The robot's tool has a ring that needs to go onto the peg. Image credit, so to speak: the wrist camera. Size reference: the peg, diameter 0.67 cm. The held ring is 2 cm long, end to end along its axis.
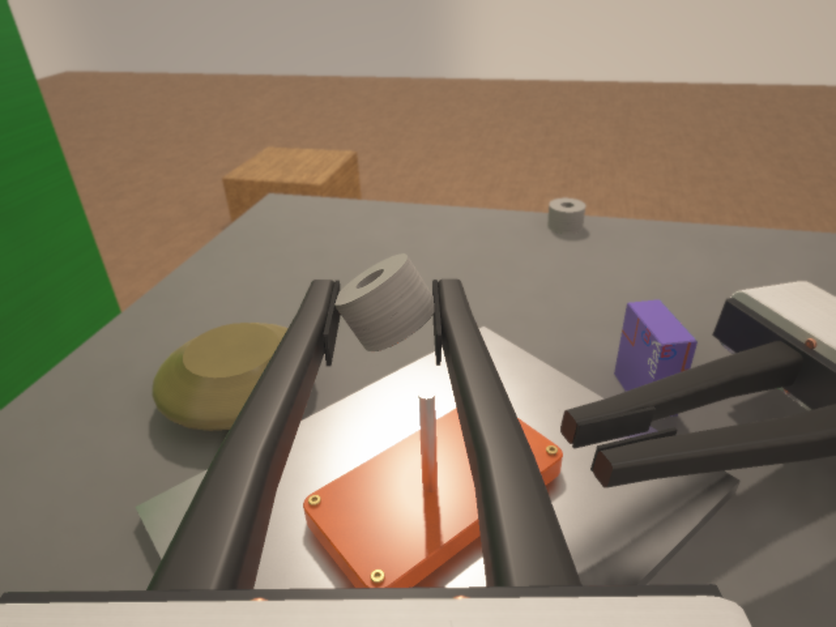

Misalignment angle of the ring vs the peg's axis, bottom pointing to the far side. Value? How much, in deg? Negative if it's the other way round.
-12

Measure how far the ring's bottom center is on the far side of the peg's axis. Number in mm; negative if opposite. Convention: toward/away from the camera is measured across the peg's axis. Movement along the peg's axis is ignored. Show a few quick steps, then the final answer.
Bottom at (400, 325), peg at (426, 392)
Gap along the axis ≈ 32.1 mm
Pushed straight on, it lands at (405, 394)
Its miss has a component of 0.5 px to the near side
Scale that way ≈ 1.72 px/mm
Offset = 0.5 / 1.72 = 0.3 mm
Final answer: -0.3

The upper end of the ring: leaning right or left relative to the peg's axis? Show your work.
Bottom at (400, 325)
20 mm back along its center line: (370, 279)
If it were straight, that would be at (397, 275)
The difference has a component of 28.4 px left
At about 2.95 px/mm, that's 28.4 / 2.95 = 9.6 mm
Its upper end leans asin(9.6 / 20) = 29° that way, so its bottom points right
Final answer: left
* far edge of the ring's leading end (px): (404, 308)
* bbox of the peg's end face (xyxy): [418, 387, 435, 398]
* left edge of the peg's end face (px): (418, 393)
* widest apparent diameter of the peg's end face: 17 px
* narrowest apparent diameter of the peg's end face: 11 px
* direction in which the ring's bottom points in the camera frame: [0.52, 0.80, 0.31]
